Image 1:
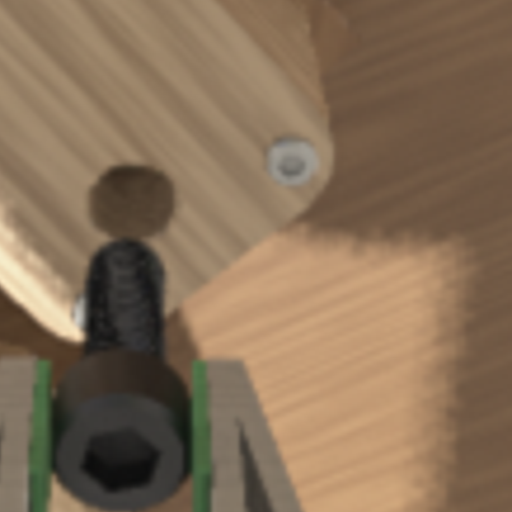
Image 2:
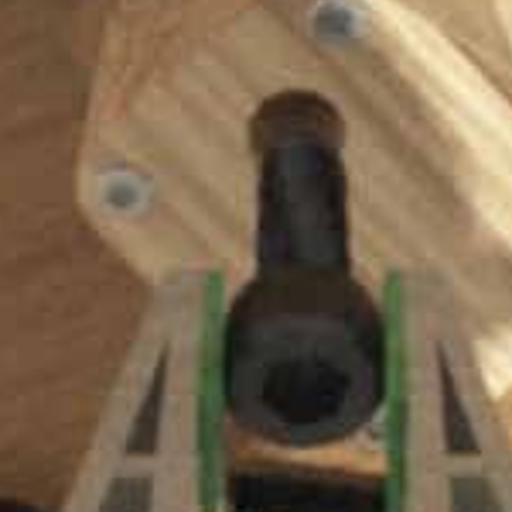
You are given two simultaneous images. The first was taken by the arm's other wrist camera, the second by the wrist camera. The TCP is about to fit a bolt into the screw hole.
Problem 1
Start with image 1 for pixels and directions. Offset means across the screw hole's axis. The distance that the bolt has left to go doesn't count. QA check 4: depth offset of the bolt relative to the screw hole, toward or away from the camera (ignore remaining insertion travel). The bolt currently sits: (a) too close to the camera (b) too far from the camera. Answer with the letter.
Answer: b
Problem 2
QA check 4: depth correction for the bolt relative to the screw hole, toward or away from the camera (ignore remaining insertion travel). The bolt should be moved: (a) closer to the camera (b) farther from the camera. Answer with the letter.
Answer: a
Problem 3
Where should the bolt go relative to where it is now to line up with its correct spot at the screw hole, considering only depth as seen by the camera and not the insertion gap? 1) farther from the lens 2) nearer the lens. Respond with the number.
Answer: 2
